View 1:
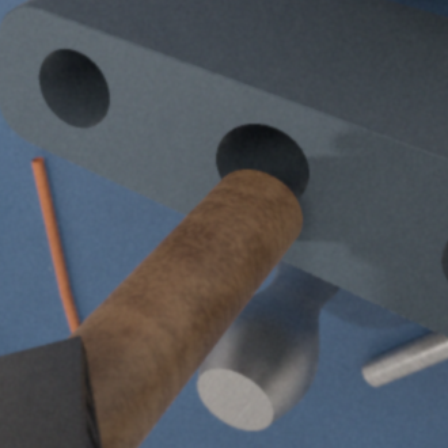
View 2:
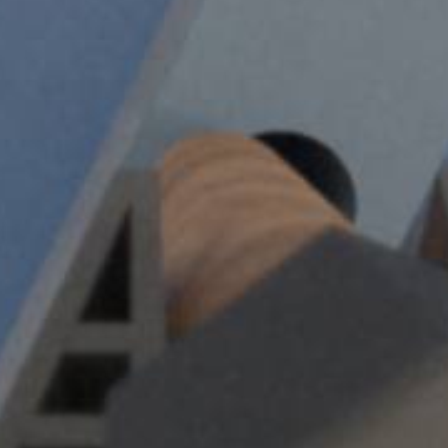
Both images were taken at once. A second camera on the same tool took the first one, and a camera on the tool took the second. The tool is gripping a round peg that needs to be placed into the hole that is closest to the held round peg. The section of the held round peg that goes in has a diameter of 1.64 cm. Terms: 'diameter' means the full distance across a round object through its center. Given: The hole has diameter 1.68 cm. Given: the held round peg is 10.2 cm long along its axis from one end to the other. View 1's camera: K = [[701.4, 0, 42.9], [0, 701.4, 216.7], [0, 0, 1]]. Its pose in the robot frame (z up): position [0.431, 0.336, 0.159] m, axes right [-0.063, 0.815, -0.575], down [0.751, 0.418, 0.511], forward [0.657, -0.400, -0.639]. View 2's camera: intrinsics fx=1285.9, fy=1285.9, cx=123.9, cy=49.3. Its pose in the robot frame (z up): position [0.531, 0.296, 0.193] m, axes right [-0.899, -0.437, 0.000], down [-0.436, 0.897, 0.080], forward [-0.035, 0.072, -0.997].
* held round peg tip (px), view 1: (256, 210)
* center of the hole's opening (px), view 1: (260, 167)
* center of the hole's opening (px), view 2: (279, 206)
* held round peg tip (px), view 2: (219, 208)
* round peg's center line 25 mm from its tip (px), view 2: (241, 252)
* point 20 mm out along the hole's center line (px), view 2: (305, 249)
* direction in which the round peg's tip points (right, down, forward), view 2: [0.00, -0.03, 1.00]
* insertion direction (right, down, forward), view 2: [0.00, -0.08, 1.00]
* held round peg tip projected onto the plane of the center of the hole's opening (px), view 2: (217, 201)
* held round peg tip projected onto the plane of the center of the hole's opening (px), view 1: (264, 200)
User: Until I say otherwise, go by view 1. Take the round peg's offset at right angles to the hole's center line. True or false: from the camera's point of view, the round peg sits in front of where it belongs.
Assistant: False
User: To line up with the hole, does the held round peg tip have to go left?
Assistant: yes
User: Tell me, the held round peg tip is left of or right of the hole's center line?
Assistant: right
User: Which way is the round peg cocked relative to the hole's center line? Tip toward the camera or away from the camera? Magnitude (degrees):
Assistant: 2° toward
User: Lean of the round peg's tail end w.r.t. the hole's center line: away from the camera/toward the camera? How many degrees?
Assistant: 2° away
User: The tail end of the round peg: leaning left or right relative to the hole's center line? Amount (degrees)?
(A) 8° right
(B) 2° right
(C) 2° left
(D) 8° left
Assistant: C
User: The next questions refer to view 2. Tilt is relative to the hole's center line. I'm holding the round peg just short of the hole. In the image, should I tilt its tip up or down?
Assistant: Up
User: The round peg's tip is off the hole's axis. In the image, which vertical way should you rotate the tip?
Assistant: Up
